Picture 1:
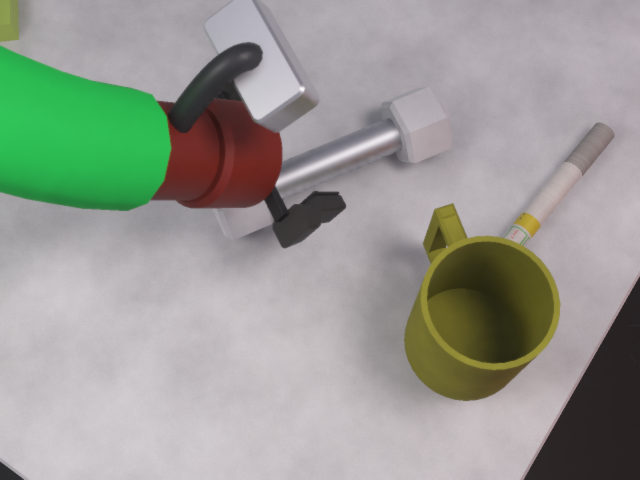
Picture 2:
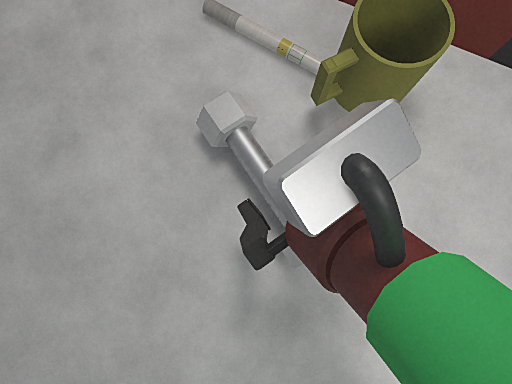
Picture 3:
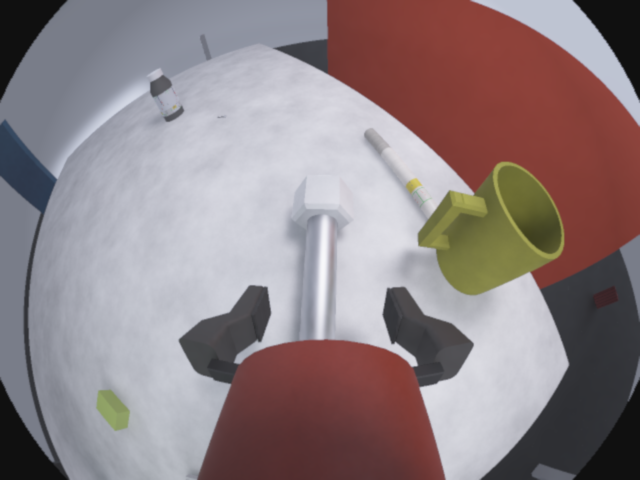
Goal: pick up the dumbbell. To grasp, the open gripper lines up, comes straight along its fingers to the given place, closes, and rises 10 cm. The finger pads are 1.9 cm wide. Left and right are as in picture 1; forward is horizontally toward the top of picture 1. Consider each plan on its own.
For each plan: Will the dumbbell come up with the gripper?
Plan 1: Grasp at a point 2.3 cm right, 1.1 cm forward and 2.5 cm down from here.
Yes
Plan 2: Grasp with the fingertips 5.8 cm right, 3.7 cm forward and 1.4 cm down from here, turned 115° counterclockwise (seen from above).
No
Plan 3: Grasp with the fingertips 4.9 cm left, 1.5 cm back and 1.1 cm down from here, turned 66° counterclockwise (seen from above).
No
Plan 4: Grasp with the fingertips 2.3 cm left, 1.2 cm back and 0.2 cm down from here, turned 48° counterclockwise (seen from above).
No
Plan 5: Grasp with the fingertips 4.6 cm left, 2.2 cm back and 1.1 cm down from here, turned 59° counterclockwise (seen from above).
No
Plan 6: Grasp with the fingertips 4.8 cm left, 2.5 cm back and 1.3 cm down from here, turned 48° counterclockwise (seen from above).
No
